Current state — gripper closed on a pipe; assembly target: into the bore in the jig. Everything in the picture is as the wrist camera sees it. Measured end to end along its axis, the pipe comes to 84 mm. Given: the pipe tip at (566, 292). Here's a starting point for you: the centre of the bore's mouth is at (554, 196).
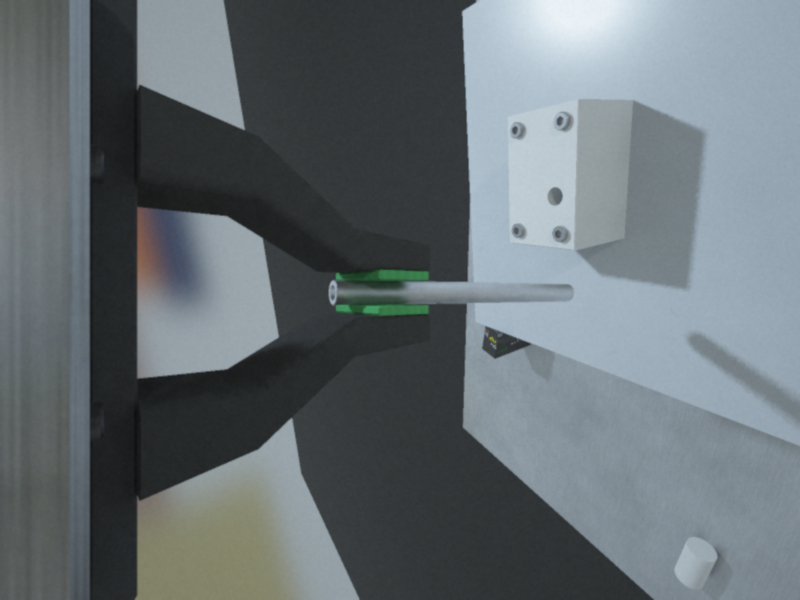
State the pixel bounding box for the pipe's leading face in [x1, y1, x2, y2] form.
[559, 283, 574, 301]

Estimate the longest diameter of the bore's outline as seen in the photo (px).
19 px

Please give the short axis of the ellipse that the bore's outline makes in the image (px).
15 px

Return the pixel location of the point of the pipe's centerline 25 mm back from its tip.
(512, 292)

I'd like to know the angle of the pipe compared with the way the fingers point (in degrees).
11°

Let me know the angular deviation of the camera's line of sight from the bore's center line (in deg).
39°

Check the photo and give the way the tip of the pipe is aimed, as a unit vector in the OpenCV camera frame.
[0.88, 0.00, 0.47]

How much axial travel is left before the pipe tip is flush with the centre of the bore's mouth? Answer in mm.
4.3 mm

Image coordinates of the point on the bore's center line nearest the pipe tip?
(546, 197)

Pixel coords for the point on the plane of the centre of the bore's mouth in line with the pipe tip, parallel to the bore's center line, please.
(574, 290)

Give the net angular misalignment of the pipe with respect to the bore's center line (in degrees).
12°
